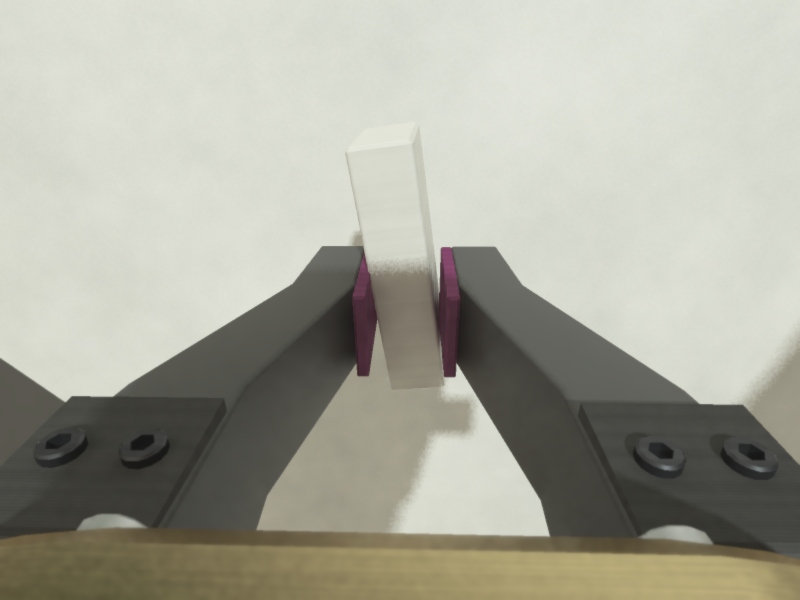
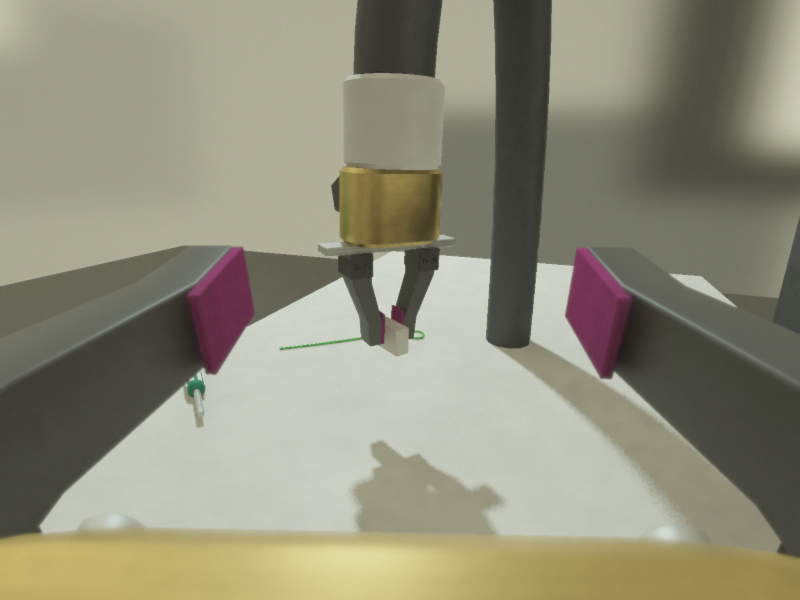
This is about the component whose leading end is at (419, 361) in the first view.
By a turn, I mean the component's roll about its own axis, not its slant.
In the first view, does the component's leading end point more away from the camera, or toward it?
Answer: Away
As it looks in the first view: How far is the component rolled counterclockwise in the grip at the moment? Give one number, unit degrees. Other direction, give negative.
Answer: -3
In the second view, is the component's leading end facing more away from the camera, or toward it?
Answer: Toward
